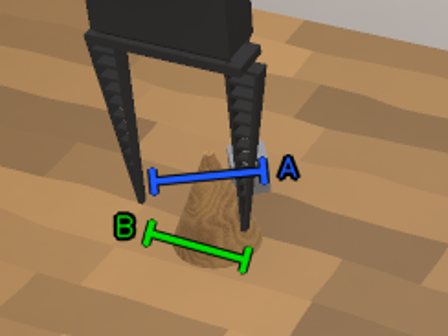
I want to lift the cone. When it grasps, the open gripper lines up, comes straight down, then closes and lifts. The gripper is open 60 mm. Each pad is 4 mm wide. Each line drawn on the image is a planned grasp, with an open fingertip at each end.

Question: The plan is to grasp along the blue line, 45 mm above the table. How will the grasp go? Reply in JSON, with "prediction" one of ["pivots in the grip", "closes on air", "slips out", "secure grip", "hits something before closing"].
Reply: {"prediction": "secure grip"}
